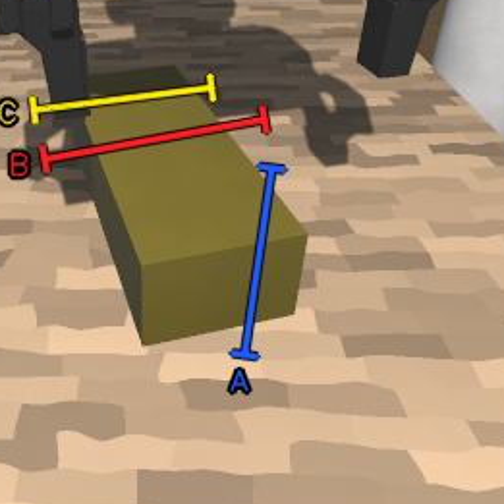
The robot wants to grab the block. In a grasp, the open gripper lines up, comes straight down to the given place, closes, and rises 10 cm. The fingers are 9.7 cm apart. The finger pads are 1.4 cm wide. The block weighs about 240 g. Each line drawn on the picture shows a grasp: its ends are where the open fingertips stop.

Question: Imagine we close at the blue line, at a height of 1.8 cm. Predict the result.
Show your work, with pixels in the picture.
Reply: Open fingertips: (244, 354) and (271, 168)
Way in: clear.
The fingers overlap it by 1.8 cm from their tips.
They meet a corner or a slope.
That's too steep for friction to hold.
Answer: It slips out as the fingers close.
